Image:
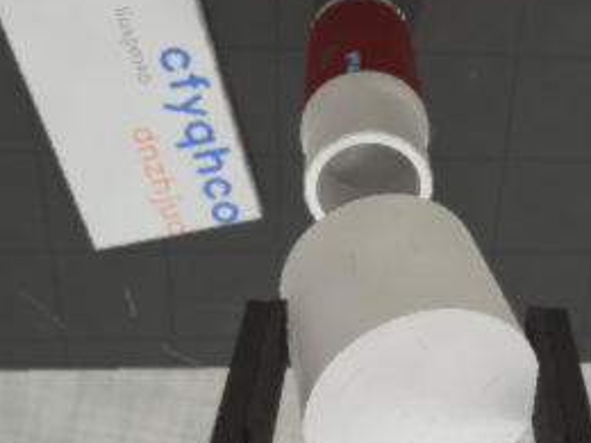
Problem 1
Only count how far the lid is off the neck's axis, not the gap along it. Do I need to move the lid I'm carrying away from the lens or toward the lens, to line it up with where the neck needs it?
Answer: I need to move it away from the lens.
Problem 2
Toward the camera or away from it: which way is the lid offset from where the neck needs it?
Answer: Toward
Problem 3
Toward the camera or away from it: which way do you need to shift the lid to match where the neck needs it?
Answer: Away
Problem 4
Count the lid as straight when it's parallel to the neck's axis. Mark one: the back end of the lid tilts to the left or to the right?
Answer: right
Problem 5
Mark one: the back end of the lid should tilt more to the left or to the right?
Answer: left
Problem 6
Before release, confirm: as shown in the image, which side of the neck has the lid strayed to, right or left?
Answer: Right
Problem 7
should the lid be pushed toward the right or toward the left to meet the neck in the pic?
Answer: toward the left
